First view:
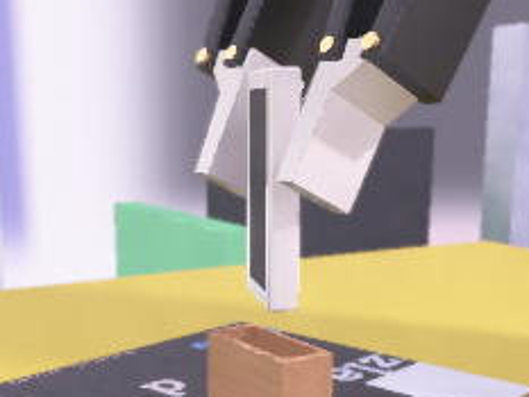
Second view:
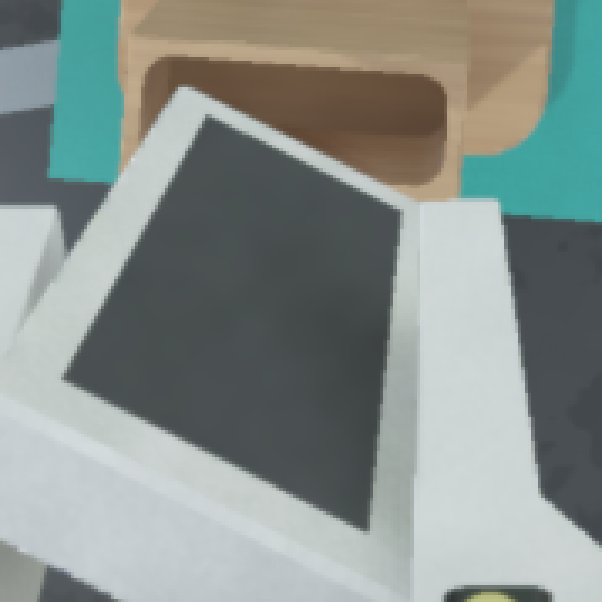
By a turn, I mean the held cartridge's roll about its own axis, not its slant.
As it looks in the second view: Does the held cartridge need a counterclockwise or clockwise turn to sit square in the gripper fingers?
Counterclockwise
